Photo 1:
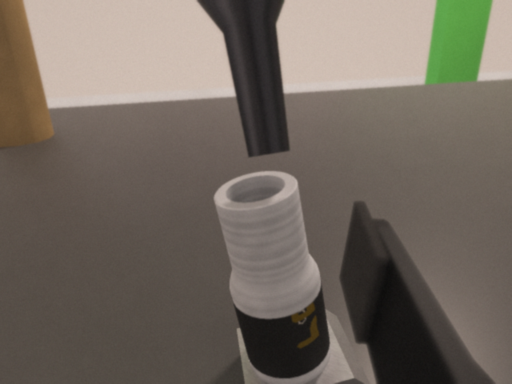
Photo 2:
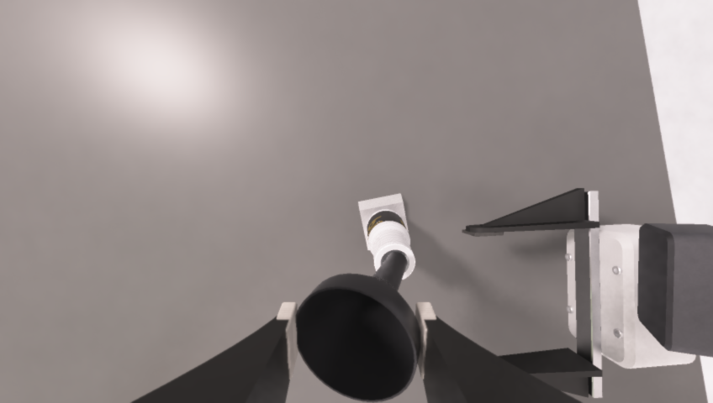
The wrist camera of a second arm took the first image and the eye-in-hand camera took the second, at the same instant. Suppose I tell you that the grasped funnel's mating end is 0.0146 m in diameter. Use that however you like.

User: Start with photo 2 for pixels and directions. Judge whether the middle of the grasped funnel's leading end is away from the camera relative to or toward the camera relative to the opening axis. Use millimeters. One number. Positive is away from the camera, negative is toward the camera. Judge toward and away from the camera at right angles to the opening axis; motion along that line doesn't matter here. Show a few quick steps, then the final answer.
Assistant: Photo 2: tip at (397, 261), opening at (394, 263)
Photo 1: tip at (269, 154), opening at (255, 188)
Let g be the gap along the axis, d the offset away from photo 2's camera, and s the offset to the right in photo 2
s ≈ 1.5 mm
In photo 2 it looks -0.7 mm out along the axis: 0.46 g + 0.89 d - 0.01 s = -0.7
In photo 1 it looks 8.4 mm out along the axis: 0.91 g - 0.06 d - 0.4 s = 8.4
Solving: g = 9.5 mm, d = -5.7 mm
So: -5.7
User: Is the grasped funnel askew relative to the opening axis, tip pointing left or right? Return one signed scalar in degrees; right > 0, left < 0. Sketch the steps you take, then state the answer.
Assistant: Tip at (397, 261)
50 mm back along its center line: (370, 311)
If it were straight, that would be at (412, 315)
The difference has a component of 40.1 px left
At about 2.41 px/mm, that's 40.1 / 2.41 = 16.6 mm
Its rear end leans asin(16.6 / 50) = 19° that way, so its tip points right
So: +19
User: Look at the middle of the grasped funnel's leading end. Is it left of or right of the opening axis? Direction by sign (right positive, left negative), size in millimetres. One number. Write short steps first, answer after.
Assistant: Tip at (397, 261), opening at (394, 263)
Gap along the axis ≈ 9.6 mm
Pushed straight in, it lands at (395, 254)
Its miss has a component of 2.5 px right
Scale that way ≈ 1.68 px/mm
Offset = 2.5 / 1.68 = 1.5 mm
So: +1.5
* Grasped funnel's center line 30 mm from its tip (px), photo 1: (251, 44)
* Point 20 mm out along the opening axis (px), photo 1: (241, 121)
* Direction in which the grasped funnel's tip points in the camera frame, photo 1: [0.16, 0.98, 0.08]
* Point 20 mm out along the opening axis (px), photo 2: (399, 279)
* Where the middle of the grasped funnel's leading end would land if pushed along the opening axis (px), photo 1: (275, 184)
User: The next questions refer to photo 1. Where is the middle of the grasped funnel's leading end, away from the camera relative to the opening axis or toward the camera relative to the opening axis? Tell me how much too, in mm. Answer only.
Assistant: Toward, 0.5 mm
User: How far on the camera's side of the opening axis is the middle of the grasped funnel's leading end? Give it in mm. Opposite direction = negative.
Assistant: +0.5
